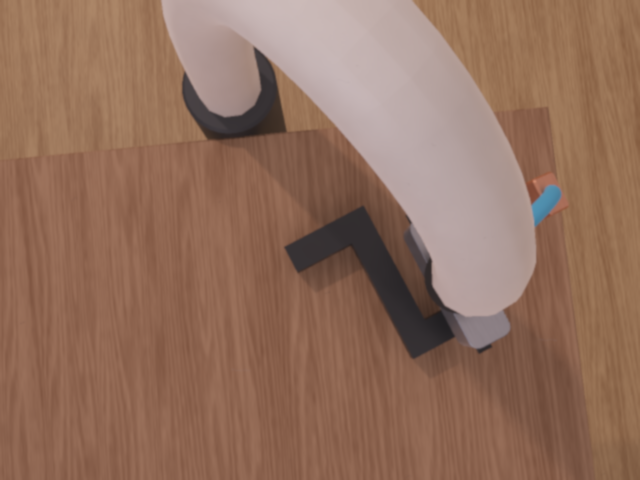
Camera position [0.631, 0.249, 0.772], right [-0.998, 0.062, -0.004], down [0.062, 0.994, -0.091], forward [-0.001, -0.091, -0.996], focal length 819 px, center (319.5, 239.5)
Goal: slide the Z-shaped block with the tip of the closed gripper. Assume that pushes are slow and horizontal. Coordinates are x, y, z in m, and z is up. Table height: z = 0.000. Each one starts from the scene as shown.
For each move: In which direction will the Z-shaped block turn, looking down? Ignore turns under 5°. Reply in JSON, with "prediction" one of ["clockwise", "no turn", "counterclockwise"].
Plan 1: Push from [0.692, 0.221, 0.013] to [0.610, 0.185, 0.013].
{"prediction": "clockwise"}
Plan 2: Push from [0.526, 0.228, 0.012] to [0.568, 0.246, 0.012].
{"prediction": "clockwise"}
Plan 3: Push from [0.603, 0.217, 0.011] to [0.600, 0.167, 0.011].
{"prediction": "clockwise"}
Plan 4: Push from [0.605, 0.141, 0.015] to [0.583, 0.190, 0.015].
{"prediction": "no turn"}
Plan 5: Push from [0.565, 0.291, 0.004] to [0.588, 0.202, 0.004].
{"prediction": "no turn"}
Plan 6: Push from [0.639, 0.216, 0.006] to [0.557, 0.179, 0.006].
{"prediction": "clockwise"}
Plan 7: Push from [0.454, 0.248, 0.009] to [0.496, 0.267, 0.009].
{"prediction": "clockwise"}
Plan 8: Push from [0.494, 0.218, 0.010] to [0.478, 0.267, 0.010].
{"prediction": "clockwise"}
